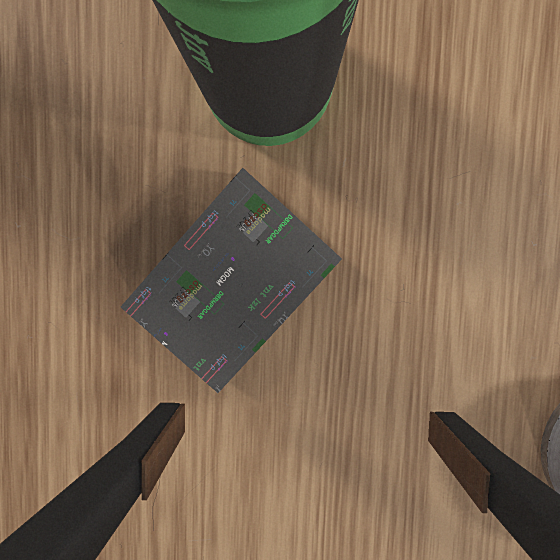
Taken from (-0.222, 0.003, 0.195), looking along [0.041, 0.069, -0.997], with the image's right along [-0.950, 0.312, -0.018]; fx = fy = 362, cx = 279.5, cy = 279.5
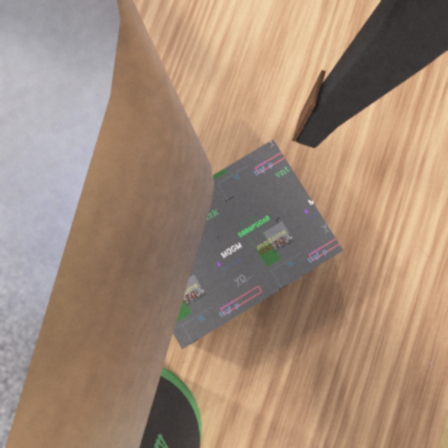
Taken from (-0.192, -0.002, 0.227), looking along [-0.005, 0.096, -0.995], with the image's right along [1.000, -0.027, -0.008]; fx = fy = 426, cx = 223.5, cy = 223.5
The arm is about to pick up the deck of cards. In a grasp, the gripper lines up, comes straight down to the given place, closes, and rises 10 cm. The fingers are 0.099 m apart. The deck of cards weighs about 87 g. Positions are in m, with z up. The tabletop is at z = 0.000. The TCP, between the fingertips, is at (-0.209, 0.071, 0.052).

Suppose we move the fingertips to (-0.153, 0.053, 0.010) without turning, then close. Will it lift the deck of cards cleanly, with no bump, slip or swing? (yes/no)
no

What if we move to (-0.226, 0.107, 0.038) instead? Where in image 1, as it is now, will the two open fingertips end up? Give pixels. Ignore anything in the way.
(256, 464) and (475, 471)

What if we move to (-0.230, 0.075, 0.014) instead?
(246, 378) and (440, 384)

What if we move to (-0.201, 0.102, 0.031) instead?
(204, 462) and (413, 470)

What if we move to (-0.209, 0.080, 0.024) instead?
(207, 409) and (411, 416)

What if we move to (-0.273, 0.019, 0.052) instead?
(295, 247) and (550, 254)
